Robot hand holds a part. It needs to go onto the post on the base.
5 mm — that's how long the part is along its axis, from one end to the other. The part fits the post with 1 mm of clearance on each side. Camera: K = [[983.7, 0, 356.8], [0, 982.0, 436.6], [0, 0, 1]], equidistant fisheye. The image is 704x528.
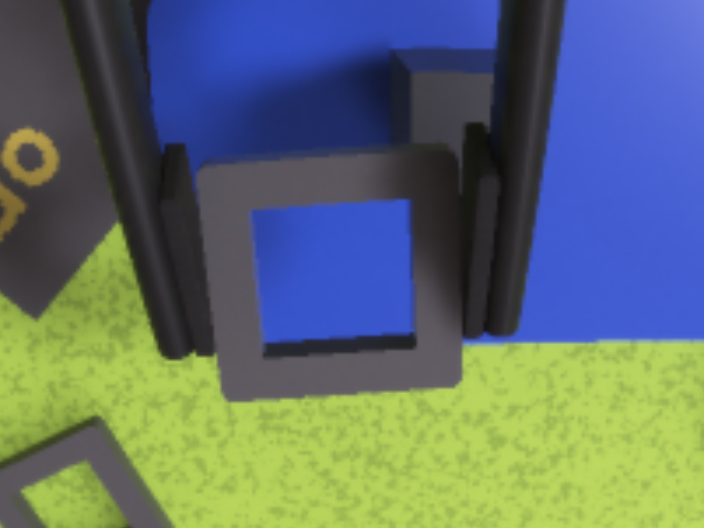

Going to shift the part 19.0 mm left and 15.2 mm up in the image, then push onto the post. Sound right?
Not yet. That move goes the wrong way. Roll the part 2° clockwise, as seen from its rear end. Shift the part 19.0 mm right and 15.2 mm up in the image. Then guide it straight on.
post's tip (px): (476, 136)
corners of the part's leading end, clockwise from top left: (199, 158), (452, 141), (457, 370), (225, 386)
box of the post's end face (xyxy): [411, 72, 542, 200]

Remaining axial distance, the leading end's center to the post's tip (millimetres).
Hard to tell when looking along the axis: probably 0 to 14 mm. A look from the side would settle it.
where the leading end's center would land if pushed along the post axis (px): (332, 247)
